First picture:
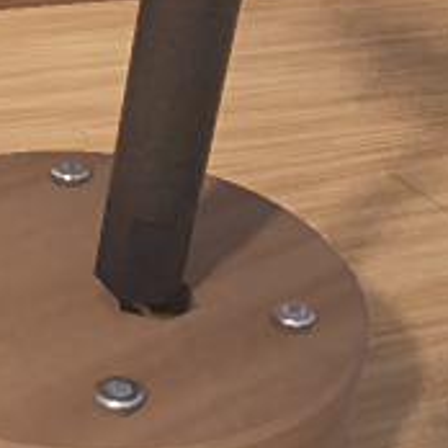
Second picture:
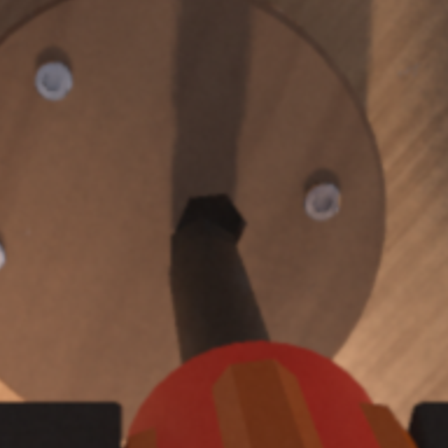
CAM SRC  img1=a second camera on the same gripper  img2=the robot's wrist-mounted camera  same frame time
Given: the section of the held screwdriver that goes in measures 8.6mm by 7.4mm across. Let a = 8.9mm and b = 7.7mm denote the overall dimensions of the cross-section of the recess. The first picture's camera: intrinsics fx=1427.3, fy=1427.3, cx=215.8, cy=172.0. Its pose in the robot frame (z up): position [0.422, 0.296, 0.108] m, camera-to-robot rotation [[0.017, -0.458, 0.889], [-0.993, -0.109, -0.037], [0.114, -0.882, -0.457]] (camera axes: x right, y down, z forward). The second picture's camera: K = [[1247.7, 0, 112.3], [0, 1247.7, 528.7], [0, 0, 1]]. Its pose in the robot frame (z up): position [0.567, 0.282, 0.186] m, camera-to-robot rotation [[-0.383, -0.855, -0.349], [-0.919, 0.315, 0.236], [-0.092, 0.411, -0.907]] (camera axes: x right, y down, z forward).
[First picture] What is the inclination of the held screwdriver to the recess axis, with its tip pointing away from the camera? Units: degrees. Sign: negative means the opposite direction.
4

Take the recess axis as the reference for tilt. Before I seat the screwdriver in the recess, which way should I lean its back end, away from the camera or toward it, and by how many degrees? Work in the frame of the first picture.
Away from the camera, by 4 degrees.

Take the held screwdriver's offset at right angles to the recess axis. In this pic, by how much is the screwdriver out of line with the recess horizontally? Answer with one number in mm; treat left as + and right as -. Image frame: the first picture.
+1.9 mm

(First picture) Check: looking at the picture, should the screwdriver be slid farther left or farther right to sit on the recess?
Farther right

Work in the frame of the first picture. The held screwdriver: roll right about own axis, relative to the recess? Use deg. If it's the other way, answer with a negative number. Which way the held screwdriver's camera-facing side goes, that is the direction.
22

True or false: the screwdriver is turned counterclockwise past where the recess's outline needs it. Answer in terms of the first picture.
True

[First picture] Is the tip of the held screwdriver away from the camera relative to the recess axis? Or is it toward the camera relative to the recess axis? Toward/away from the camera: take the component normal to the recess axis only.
Toward

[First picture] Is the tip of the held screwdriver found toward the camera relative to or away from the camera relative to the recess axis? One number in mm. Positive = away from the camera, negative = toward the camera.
-1.8

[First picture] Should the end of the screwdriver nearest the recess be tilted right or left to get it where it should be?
right
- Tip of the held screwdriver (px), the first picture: x=137, y=282
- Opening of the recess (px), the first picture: x=155, y=297
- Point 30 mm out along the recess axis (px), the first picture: x=187, y=12
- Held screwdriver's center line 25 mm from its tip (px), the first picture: x=180, y=54
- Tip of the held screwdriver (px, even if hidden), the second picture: x=200, y=251
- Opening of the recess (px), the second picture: x=210, y=227
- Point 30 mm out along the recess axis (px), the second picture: x=204, y=285
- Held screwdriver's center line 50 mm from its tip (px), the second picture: x=238, y=402
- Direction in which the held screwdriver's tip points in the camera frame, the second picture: [0.00, -0.45, 0.89]
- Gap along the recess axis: 2.6 mm
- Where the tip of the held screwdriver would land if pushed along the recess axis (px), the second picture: x=201, y=247
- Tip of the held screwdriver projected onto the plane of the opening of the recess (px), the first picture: x=135, y=304

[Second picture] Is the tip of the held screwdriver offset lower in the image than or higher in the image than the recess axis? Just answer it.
Lower

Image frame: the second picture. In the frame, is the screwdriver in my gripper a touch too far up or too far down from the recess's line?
down
